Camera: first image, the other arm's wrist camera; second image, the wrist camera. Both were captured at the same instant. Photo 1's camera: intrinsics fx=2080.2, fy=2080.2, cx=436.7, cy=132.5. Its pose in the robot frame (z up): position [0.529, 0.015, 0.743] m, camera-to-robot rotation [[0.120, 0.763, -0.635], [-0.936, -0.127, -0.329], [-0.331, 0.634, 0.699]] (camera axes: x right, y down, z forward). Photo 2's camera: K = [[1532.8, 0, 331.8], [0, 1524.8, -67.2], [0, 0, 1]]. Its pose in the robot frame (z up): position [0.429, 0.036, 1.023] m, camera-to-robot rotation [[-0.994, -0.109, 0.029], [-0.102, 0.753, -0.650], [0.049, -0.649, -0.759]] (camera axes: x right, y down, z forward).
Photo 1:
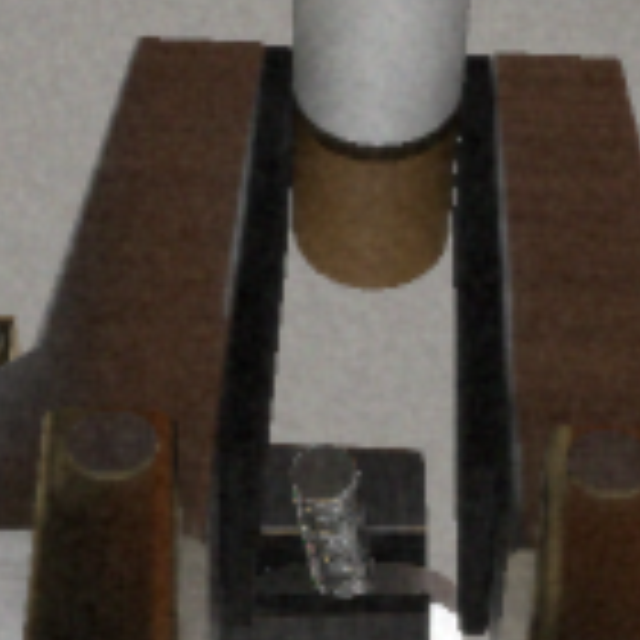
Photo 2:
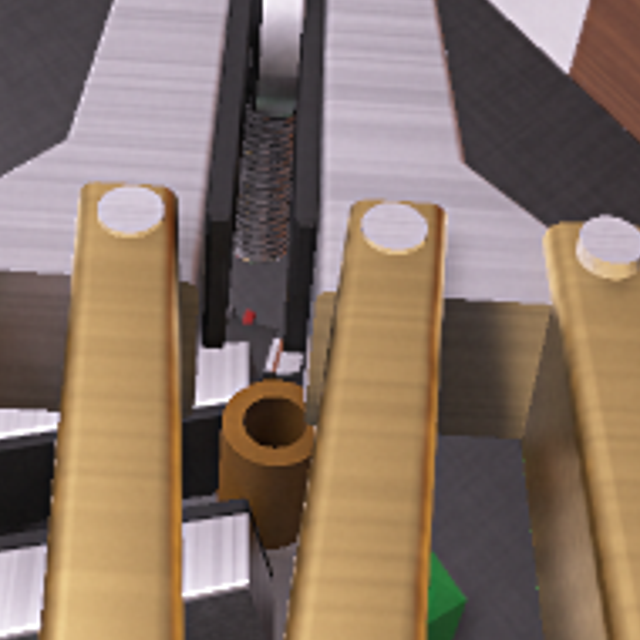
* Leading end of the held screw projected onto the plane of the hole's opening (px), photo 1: [327, 260]
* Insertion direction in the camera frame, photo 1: [0.05, -0.64, -0.76]
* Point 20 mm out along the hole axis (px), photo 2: [285, 295]

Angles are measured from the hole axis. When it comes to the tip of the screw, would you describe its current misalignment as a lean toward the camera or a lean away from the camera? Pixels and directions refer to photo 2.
Toward

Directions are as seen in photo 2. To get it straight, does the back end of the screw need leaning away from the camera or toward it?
Toward the camera

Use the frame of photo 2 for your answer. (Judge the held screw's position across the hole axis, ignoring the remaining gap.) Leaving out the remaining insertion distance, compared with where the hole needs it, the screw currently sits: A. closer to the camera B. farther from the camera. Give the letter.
A

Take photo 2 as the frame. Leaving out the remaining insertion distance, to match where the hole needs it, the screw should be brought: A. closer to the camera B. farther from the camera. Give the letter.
B
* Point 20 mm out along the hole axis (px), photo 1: [365, 374]
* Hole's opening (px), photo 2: [274, 421]
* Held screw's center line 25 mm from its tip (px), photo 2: [275, 28]
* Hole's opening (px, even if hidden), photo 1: [371, 226]
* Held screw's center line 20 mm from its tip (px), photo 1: [345, 582]
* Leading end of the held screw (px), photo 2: [258, 245]
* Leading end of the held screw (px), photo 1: [323, 472]
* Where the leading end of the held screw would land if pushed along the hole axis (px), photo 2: [244, 445]
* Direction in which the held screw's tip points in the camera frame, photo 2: [-0.08, 0.89, 0.45]

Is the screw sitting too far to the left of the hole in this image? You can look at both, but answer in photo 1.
Yes

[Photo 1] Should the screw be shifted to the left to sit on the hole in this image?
No
